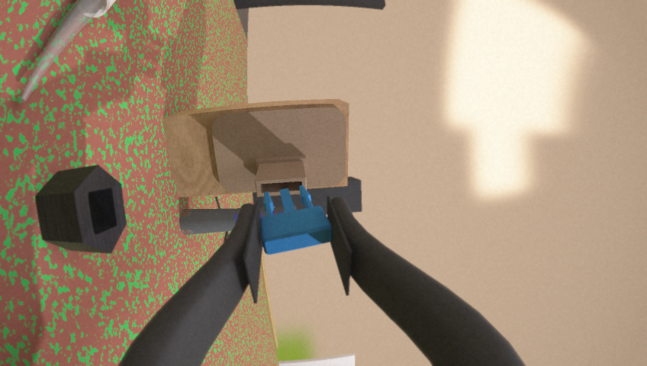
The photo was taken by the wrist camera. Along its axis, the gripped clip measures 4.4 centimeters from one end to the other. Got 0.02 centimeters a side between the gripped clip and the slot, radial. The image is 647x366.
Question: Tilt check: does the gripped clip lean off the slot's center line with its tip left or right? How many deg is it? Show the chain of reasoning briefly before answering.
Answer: Tip at (284, 192)
30 mm back along its center line: (293, 222)
If it were straight, that would be at (284, 224)
The difference has a component of 8.4 px right
At about 2.42 px/mm, that's 8.4 / 2.42 = 3.5 mm
Its tail end leans asin(3.5 / 30) = 7° that way, so its tip points left
Answer: 7° left
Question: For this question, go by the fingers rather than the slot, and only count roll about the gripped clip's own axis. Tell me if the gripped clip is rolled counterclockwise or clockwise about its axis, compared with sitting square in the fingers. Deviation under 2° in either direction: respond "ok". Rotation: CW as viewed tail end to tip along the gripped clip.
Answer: Counterclockwise
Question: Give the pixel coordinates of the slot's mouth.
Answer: (281, 187)
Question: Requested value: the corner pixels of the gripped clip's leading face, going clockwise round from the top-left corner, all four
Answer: (264, 192), (303, 185), (304, 193), (265, 200)
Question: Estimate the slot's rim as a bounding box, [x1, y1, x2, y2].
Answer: [259, 181, 302, 193]
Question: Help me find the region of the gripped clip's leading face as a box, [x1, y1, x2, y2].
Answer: [264, 185, 304, 200]
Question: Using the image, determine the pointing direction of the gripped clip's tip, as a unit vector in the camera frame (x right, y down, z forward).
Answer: [-0.25, -0.38, 0.89]
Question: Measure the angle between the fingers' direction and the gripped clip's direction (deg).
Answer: 7
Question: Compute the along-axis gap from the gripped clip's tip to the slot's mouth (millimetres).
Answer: 7.9
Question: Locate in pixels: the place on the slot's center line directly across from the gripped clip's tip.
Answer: (280, 193)
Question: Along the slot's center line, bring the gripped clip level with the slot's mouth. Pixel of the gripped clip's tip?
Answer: (284, 186)
